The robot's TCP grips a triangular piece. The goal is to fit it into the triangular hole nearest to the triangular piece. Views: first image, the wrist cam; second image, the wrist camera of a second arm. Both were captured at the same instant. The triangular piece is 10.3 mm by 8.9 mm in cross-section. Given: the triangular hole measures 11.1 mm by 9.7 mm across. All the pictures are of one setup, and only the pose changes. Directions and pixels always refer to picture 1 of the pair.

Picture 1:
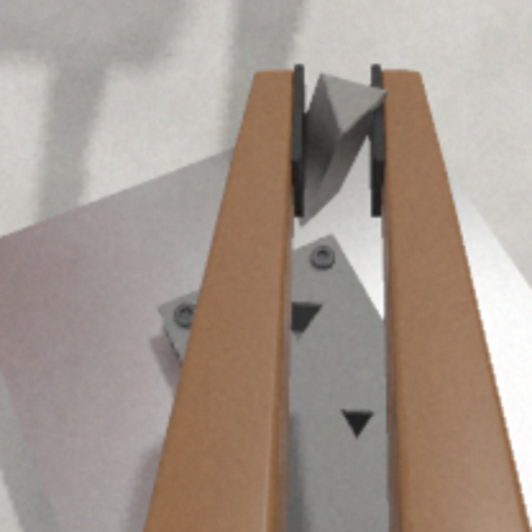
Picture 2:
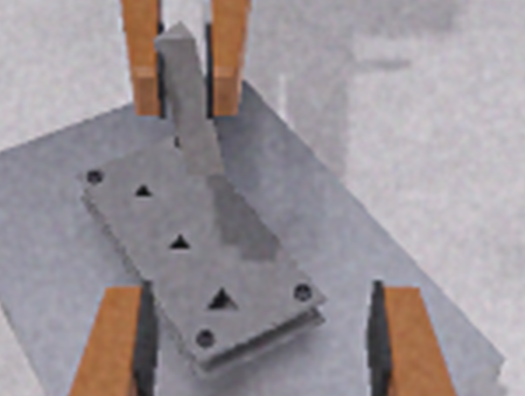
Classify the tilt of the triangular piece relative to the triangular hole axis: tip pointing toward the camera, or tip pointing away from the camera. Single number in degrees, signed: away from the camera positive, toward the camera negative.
+9
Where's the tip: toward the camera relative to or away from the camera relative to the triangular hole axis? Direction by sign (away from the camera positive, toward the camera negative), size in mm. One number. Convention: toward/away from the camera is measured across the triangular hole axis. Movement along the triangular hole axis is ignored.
-1.7
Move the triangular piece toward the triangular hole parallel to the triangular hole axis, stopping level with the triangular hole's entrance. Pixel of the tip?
x=302, y=321

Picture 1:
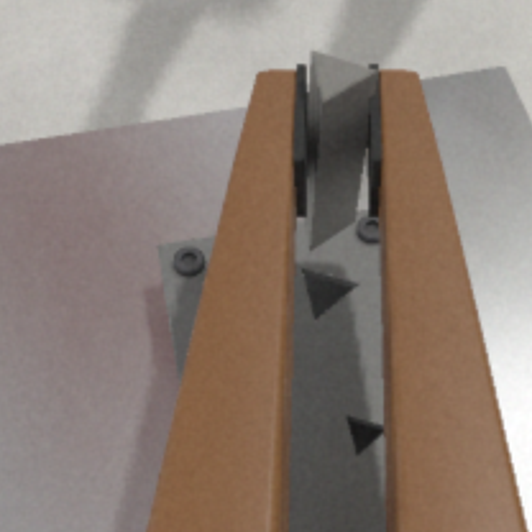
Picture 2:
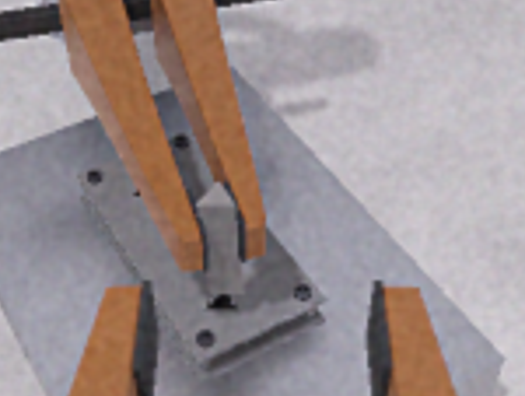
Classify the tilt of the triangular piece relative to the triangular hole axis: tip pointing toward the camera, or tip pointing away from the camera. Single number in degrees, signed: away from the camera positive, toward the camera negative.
0
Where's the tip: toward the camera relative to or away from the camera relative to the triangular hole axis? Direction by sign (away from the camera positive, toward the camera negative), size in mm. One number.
+5.4
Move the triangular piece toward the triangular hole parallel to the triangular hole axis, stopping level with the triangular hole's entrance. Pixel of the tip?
x=320, y=264
